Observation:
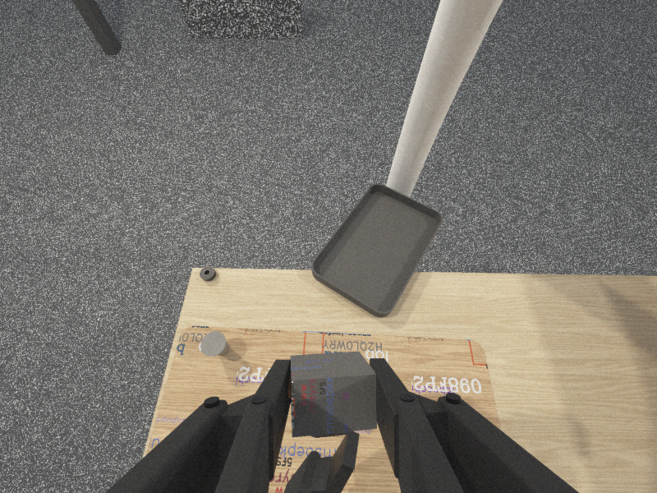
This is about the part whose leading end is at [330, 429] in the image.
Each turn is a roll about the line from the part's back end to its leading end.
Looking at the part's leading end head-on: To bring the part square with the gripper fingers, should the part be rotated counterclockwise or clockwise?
counterclockwise

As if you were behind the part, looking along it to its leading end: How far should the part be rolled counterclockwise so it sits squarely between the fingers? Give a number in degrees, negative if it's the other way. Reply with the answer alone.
-8

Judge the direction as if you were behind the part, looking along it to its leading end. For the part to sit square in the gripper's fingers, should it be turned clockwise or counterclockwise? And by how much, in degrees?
8° clockwise

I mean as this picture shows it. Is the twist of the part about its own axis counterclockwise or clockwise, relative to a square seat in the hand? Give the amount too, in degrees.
8° counterclockwise
